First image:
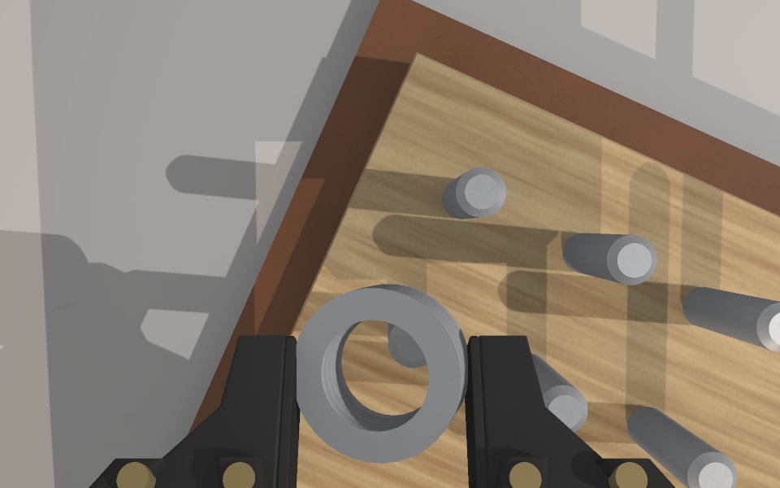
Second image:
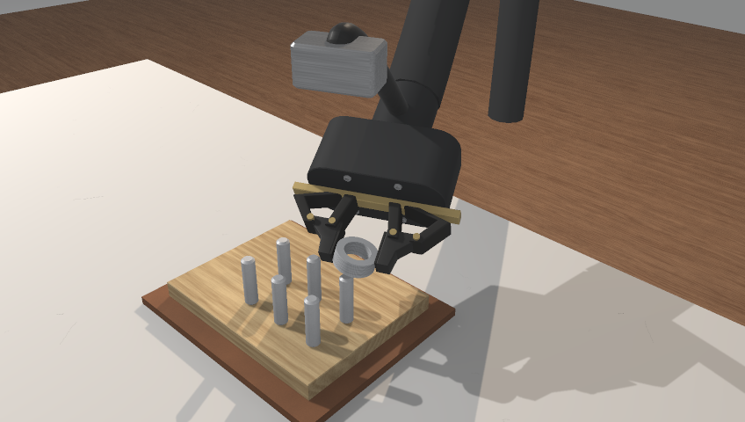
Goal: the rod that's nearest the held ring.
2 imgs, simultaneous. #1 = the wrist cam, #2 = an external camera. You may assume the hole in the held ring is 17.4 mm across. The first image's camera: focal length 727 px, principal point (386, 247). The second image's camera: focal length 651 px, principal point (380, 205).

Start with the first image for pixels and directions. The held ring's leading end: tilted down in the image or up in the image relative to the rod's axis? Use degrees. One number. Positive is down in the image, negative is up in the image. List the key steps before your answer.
Leading end at (390, 364)
10 mm back along its center line: (374, 375)
If it were straight, that would be at (390, 376)
The difference has a component of 0.8 px up in the image
At about 6.37 px/mm, that's 0.8 / 6.37 = 0.1 mm
Its tail end leans asin(0.1 / 10) = 1° that way, so its leading end points down in the image
So: 1
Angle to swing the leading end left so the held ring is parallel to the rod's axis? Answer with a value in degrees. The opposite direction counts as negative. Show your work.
Leading end at (390, 364)
10 mm back along its center line: (374, 375)
If it were straight, that would be at (390, 376)
The difference has a component of 15.8 px left
At about 6.4 px/mm, that's 15.8 / 6.4 = 2.5 mm
Its tail end leans asin(2.5 / 10) = 14° that way, so its leading end points right
So: 14
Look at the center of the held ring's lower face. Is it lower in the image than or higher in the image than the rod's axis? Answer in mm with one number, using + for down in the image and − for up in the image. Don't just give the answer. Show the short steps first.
Leading end at (390, 364), rod at (413, 344)
Gap along the axis ≈ 9.9 mm
Pushed straight on, it lands at (390, 353)
Its miss has a component of 9.3 px down in the image
Scale that way ≈ 5.43 px/mm
Offset = 9.3 / 5.43 = 1.7 mm
So: 1.7
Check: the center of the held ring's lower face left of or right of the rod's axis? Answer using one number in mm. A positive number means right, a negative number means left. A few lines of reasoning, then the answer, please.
Leading end at (390, 364), rod at (413, 344)
Gap along the axis ≈ 9.9 mm
Pushed straight on, it lands at (390, 353)
Its miss has a component of 23.4 px left
Scale that way ≈ 5.45 px/mm
Offset = 23.4 / 5.45 = 4.3 mm
So: -4.3
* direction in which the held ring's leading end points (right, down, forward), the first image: [0.25, -0.02, 0.97]
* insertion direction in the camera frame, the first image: [0.00, -0.03, 1.00]
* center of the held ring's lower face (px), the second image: (353, 263)
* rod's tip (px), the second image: (346, 276)
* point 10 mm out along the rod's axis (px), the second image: (346, 263)
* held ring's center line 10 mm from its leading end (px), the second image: (357, 251)
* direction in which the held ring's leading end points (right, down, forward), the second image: [-0.25, 0.79, 0.56]
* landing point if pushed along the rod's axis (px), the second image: (353, 276)
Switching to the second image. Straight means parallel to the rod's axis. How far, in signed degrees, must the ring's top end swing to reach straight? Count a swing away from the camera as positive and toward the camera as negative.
+6°
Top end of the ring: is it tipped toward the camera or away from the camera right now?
toward
